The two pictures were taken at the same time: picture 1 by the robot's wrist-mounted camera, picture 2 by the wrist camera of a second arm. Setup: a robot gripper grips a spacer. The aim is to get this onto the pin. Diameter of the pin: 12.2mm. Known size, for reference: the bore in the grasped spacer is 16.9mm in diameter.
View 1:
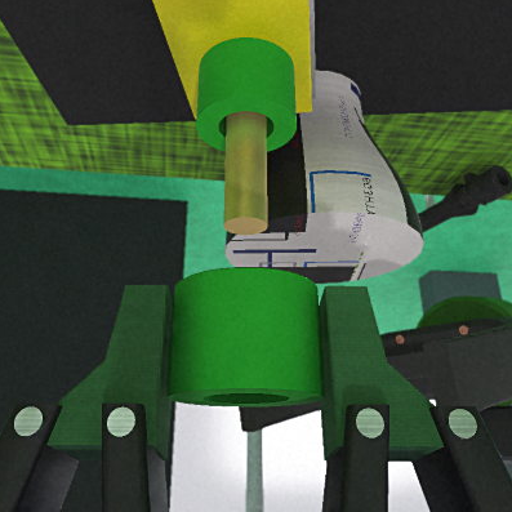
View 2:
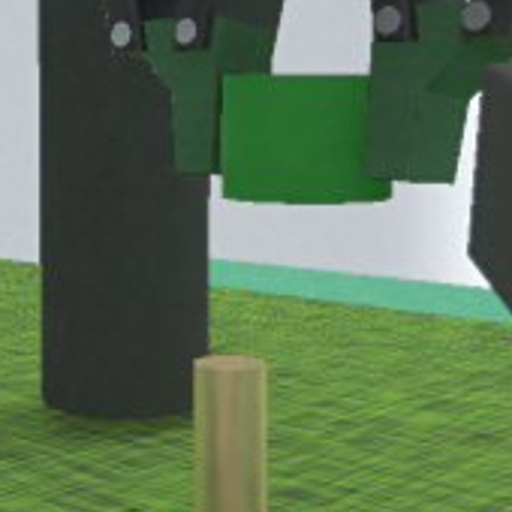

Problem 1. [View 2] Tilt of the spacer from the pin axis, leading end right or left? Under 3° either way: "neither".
neither
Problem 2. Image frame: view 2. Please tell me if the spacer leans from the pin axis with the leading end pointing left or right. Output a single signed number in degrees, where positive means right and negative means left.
0
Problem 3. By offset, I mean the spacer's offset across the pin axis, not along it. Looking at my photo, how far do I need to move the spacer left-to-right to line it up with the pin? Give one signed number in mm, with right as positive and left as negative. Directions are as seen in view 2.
-13.1 mm
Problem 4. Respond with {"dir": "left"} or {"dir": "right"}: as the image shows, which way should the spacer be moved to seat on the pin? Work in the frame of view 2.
{"dir": "left"}
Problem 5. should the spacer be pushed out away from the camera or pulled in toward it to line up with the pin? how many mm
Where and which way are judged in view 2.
pulled in toward the camera, 20.7 mm
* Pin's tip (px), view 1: (245, 226)
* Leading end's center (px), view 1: (246, 290)
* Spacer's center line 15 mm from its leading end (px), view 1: (246, 362)
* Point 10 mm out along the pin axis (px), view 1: (245, 260)
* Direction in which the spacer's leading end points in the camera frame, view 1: [0.00, -0.90, 0.44]
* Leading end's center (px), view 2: (306, 197)
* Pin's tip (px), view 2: (230, 362)
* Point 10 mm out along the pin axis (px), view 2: (230, 303)
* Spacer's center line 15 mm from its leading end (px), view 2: (307, 114)
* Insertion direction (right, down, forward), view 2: [0.01, 1.00, 0.08]
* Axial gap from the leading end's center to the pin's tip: 26.0 mm
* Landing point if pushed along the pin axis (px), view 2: (306, 340)
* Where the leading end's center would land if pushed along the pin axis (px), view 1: (246, 183)
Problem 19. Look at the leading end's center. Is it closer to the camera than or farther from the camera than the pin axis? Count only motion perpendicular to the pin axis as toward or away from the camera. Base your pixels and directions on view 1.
Closer
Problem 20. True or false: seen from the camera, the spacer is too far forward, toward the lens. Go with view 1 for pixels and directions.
True
